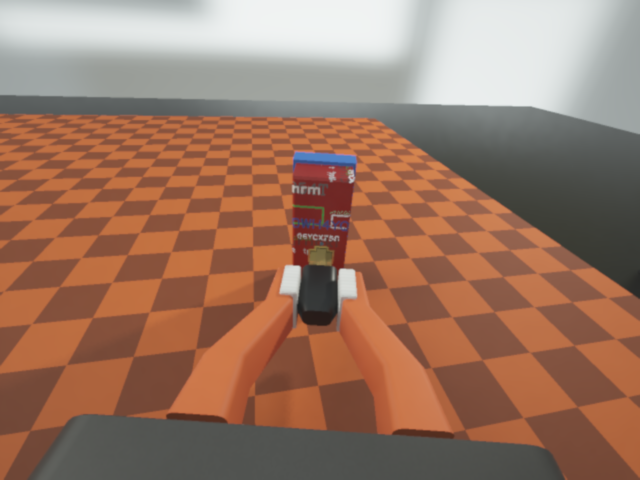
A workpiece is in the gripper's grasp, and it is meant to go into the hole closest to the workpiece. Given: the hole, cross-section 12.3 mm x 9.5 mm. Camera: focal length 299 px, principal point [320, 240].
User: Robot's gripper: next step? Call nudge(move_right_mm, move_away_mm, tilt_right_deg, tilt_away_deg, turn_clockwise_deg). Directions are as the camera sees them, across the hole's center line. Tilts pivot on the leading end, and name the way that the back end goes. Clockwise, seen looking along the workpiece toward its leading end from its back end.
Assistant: nudge(0.0, 0.0, 0, 0, 0)
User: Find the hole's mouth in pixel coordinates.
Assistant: [320, 256]
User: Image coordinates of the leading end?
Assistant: [320, 256]
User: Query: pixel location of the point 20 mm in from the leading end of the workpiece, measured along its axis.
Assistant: [319, 280]
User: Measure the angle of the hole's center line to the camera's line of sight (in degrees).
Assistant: 37°
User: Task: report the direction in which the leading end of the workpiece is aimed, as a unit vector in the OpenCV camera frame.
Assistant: [0.04, -0.56, 0.83]
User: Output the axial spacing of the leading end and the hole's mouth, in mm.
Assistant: 0.2 mm
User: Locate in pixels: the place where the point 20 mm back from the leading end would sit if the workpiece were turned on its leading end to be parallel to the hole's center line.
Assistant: [319, 280]
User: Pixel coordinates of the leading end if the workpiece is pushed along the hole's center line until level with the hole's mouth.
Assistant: [320, 256]
